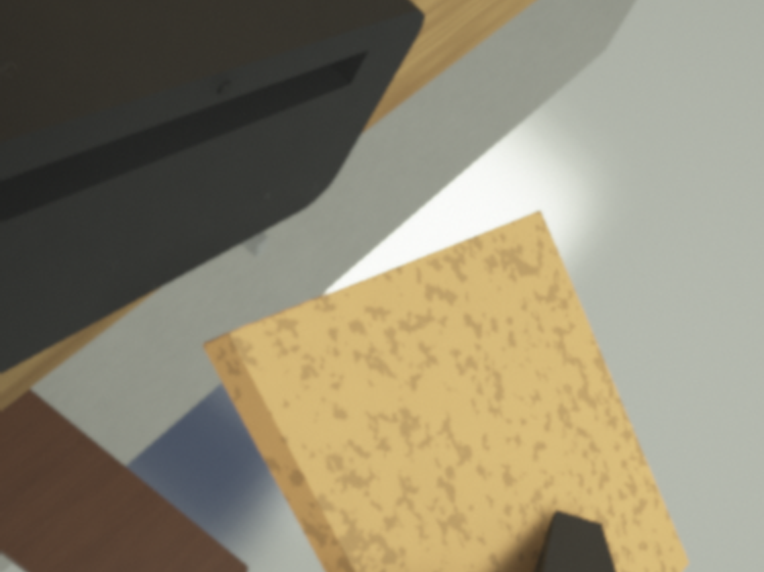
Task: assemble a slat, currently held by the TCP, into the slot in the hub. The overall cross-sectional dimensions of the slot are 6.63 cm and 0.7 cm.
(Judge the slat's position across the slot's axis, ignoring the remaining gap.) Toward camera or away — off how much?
4.5 mm away from the camera.
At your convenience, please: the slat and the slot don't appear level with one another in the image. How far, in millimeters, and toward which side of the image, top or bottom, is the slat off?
Toward the top, 4.0 mm
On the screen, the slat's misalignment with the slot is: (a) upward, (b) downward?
(a) upward
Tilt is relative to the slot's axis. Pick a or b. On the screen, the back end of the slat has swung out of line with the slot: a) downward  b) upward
a
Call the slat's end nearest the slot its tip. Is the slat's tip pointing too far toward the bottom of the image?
No
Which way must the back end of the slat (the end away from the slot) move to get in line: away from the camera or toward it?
Toward it
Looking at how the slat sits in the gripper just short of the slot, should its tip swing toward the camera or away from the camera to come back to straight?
Its tip should swing 9° away from the camera.
